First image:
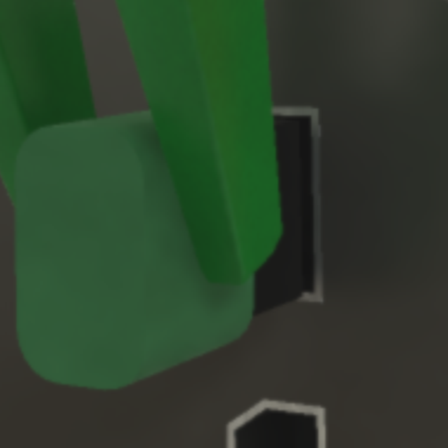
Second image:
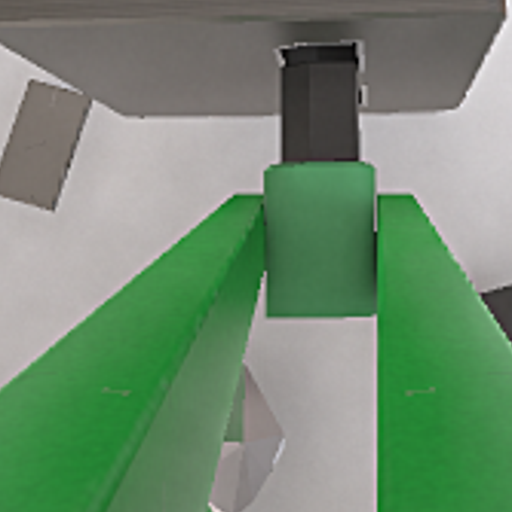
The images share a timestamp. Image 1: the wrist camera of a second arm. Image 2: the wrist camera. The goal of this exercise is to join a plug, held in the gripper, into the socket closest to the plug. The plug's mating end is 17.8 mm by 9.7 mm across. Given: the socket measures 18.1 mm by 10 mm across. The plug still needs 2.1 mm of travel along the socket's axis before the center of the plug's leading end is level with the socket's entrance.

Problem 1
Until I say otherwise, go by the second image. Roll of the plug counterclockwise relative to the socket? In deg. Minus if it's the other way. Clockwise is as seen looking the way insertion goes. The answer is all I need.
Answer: 0.0
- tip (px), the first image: (260, 205)
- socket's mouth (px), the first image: (271, 201)
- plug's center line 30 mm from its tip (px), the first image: (87, 253)
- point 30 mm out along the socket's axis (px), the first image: (102, 248)
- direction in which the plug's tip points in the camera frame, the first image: [0.49, 0.02, 0.87]
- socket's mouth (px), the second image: (320, 58)
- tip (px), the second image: (321, 74)
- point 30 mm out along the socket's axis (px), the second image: (324, 286)
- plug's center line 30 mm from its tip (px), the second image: (324, 303)
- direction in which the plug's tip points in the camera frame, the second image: [-0.02, -0.98, 0.19]
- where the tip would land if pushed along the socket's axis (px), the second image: (320, 58)
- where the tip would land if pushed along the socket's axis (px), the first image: (271, 202)
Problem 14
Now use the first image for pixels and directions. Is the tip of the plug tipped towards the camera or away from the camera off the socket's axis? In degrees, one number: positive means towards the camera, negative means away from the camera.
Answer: 0.0
